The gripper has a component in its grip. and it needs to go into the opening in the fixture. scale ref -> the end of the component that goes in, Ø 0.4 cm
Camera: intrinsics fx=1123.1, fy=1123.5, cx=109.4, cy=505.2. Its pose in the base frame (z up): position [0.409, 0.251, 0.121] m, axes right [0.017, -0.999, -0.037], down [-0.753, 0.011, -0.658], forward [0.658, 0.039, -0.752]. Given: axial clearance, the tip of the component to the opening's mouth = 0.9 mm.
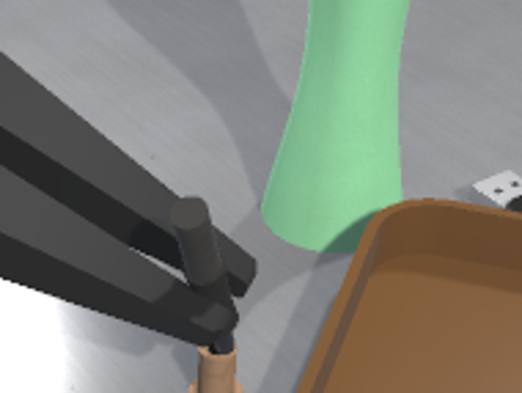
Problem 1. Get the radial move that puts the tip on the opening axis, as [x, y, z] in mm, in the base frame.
[0.6, 1.5, 0.0]
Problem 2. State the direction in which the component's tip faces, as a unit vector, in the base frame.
[0.36, -0.18, -0.92]
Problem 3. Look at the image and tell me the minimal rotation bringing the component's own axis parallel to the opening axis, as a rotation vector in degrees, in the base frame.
[11, 21, 0]
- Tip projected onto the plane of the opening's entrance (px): (225, 349)
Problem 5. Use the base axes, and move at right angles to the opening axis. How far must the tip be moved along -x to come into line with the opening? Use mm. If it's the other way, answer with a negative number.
-0.6
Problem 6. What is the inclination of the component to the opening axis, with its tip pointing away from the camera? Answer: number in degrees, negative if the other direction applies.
22
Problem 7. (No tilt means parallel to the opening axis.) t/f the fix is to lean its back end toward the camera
false
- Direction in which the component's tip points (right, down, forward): [0.22, 0.33, 0.92]
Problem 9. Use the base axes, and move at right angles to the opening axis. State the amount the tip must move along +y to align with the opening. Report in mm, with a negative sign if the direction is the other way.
1.5
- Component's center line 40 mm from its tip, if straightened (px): (234, 169)
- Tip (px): (225, 346)
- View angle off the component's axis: 28°
